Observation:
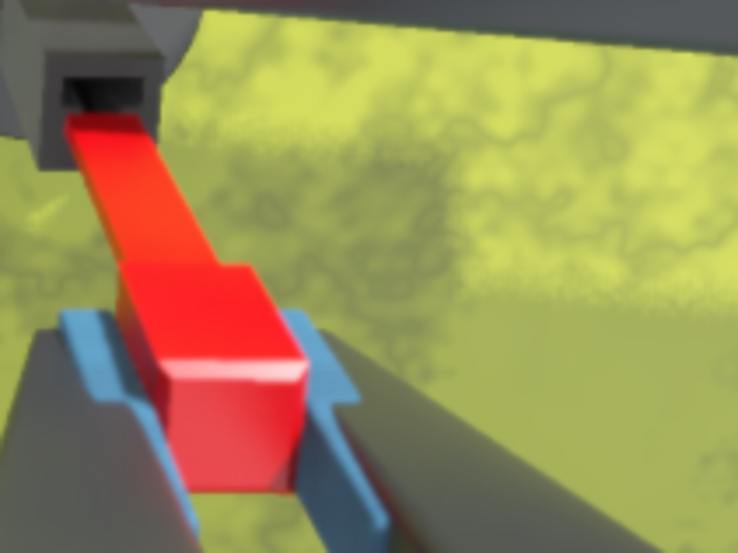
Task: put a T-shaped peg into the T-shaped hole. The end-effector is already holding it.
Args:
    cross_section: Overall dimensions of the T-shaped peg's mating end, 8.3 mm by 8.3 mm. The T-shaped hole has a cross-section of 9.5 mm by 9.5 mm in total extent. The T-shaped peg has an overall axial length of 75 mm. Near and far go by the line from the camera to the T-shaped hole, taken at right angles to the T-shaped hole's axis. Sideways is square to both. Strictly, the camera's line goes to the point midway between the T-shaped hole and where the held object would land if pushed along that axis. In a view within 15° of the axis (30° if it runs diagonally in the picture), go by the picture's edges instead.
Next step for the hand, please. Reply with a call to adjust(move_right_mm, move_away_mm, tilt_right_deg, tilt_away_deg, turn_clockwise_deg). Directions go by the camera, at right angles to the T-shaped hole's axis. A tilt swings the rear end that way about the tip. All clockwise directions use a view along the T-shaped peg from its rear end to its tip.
adjust(1.8, -3.5, 0, 1, 1)
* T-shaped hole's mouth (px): (100, 115)
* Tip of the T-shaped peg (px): (99, 147)
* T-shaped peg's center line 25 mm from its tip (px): (132, 219)
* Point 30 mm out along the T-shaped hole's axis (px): (144, 200)
